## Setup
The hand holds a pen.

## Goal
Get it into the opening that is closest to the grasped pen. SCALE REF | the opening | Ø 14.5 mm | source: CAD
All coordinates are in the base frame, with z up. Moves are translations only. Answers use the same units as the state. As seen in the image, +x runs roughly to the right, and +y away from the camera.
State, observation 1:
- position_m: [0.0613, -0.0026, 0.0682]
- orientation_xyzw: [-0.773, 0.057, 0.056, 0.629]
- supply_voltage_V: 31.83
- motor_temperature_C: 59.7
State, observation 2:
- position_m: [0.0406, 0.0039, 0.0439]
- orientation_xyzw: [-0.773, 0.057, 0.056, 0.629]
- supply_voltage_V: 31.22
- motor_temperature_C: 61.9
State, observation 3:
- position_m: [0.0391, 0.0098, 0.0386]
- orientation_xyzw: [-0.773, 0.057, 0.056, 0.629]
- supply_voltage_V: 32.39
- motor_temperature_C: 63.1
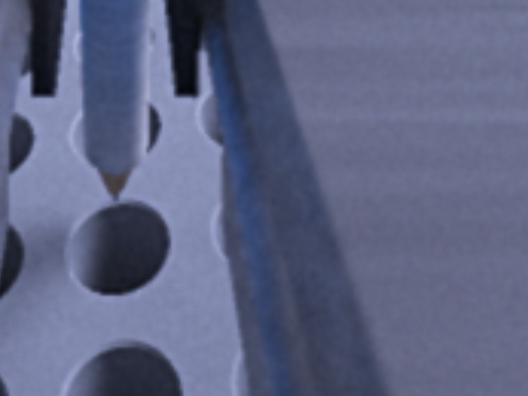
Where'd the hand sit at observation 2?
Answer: [0.0406, 0.0039, 0.0439]

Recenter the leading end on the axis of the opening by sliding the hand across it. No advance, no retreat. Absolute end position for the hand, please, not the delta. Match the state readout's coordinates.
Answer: [0.0387, 0.0055, 0.0386]
